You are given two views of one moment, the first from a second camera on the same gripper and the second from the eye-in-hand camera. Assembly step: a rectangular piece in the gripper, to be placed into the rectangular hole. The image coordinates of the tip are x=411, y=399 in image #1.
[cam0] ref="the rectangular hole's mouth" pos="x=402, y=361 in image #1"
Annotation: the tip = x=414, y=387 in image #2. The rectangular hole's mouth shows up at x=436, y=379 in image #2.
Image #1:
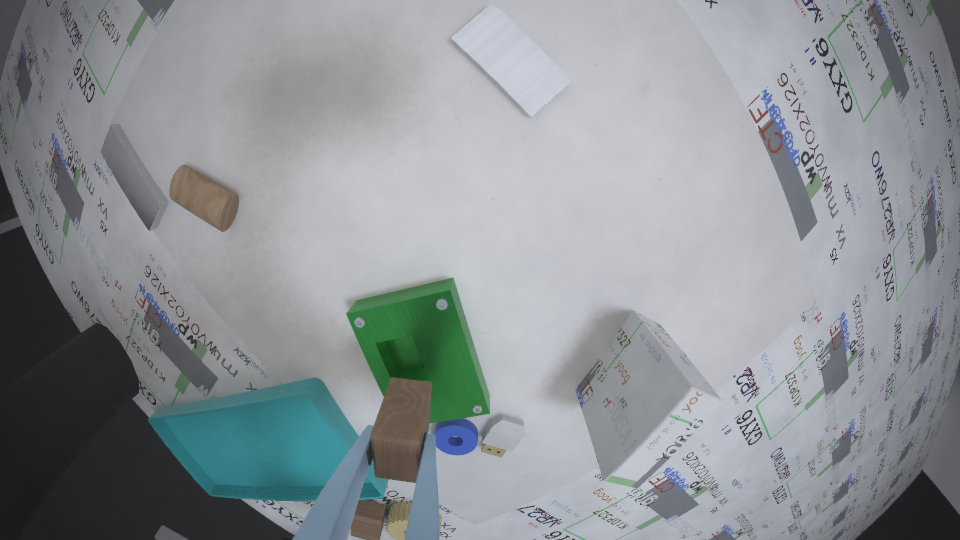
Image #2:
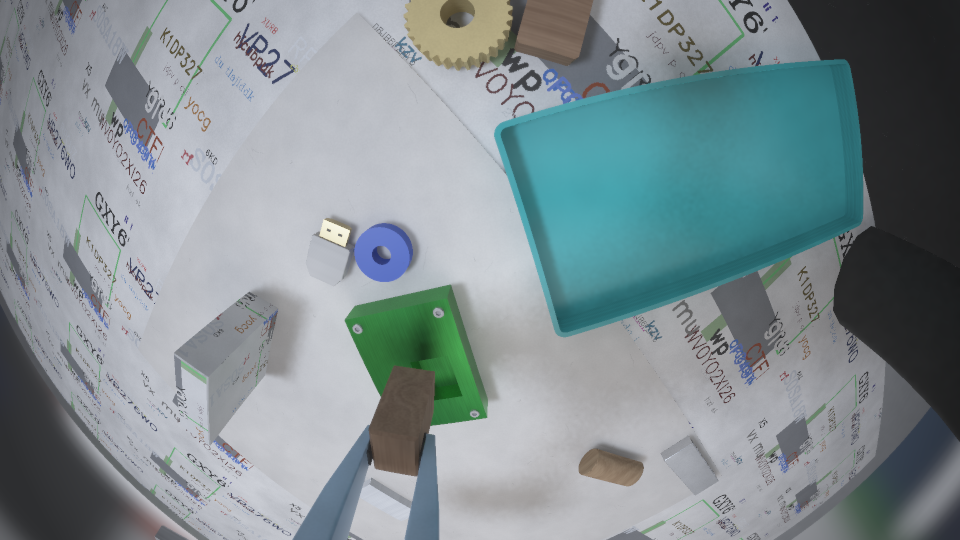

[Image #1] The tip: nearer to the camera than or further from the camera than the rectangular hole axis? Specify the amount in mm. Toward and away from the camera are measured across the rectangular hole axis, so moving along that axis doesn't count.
further, 6.2 mm

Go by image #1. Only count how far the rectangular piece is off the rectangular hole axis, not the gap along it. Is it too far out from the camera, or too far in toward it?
Too far out from the camera, 6.2 mm.

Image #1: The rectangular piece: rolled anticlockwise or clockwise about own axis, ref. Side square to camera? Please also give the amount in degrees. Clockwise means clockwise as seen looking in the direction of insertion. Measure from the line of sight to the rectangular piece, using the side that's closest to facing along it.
anticlockwise, 11°

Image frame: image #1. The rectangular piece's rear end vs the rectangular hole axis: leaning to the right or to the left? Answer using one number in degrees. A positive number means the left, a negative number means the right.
0

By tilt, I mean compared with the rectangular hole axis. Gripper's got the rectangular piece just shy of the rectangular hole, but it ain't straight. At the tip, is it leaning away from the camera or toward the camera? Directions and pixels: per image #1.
Away

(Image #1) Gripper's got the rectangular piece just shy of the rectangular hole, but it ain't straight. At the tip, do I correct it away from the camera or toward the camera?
Toward

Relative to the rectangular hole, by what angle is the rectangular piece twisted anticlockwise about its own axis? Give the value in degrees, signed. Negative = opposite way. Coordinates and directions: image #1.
-20

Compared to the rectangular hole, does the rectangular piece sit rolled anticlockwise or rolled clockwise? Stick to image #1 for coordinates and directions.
clockwise

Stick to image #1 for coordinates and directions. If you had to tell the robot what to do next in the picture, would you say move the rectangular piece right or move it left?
I'd say move it left.
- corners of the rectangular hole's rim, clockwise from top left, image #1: x=375, y=342, x=412, y=335, x=429, y=379, x=393, y=385
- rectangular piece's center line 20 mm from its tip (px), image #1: x=404, y=428
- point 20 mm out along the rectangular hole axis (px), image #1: x=393, y=386
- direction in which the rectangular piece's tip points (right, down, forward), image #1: [0.00, -0.30, 0.95]
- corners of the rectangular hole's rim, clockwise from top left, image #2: x=409, y=362, x=447, y=355, x=462, y=396, x=426, y=401
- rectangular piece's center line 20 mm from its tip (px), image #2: x=405, y=419
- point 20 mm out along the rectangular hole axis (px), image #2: x=430, y=406
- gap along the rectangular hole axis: 17.8 mm
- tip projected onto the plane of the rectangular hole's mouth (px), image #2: x=421, y=364
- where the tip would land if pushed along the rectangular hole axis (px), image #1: x=417, y=377

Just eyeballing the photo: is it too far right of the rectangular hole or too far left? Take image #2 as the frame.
It's too far left.

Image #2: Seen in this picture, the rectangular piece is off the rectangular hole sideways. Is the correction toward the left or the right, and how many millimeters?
Toward the right, 9.0 mm
